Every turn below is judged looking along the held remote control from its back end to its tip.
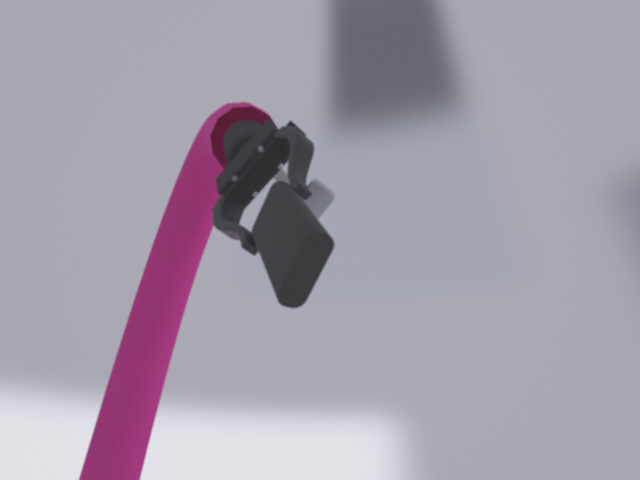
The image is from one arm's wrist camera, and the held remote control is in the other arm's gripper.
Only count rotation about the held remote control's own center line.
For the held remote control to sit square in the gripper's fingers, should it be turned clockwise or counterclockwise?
counterclockwise
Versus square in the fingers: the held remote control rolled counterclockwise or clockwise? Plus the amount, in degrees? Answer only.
clockwise, 17°
